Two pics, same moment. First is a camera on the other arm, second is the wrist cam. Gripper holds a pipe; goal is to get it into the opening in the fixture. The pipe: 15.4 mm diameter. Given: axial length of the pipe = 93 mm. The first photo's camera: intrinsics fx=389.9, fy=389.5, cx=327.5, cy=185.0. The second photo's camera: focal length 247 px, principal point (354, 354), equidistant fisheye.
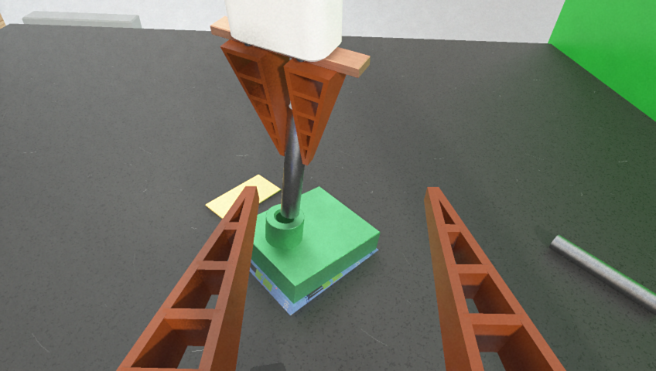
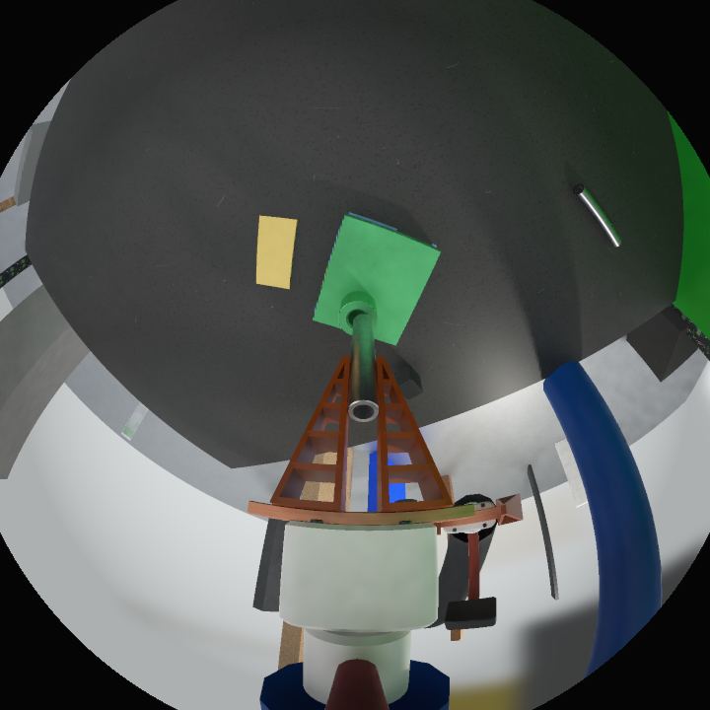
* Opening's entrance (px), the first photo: (285, 215)
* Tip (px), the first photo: (289, 212)
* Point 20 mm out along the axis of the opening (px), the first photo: (286, 196)
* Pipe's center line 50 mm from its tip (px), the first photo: (294, 160)
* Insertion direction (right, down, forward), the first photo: [-0.11, 0.80, 0.59]
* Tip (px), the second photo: (362, 322)
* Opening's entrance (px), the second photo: (357, 319)
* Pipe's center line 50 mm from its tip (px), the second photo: (363, 359)
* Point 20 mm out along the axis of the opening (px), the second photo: (357, 331)
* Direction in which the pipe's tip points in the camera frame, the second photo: [0.02, -0.56, 0.83]
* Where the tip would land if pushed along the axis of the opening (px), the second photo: (362, 319)
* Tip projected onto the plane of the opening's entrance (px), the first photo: (289, 217)

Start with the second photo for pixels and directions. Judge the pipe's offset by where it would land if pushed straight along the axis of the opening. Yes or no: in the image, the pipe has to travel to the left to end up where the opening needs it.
Yes

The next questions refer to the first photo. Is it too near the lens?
Yes
